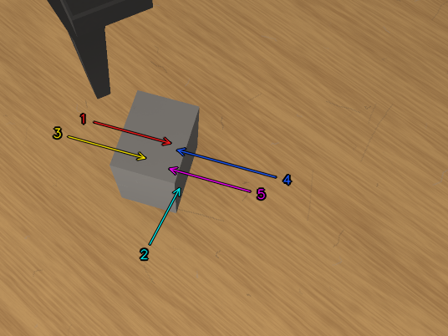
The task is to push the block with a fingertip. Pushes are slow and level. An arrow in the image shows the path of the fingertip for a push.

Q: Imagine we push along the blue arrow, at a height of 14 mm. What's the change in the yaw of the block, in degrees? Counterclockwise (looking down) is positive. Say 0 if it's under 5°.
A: 32
